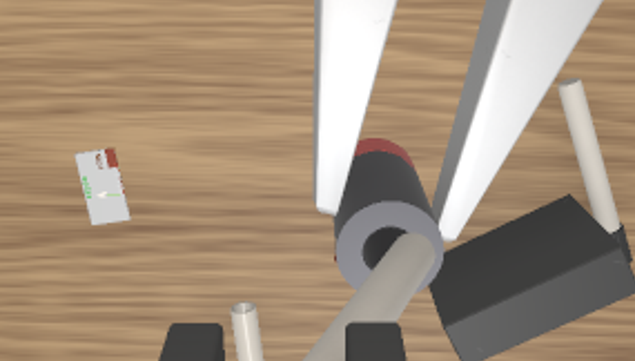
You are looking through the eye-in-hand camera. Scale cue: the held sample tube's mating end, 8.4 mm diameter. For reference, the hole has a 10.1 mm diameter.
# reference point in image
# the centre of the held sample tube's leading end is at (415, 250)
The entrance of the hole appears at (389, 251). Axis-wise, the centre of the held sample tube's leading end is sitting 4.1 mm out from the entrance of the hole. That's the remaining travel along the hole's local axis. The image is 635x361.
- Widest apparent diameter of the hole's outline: 50 px
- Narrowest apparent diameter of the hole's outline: 45 px
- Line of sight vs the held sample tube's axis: 30 degrees
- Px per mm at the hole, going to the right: 5.0
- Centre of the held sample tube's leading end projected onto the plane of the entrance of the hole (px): (412, 242)
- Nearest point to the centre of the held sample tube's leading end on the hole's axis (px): (391, 260)

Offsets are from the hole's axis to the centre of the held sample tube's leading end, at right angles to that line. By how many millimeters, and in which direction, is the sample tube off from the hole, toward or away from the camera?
0.8 mm toward the camera

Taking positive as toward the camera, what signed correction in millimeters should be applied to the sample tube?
-0.8 mm
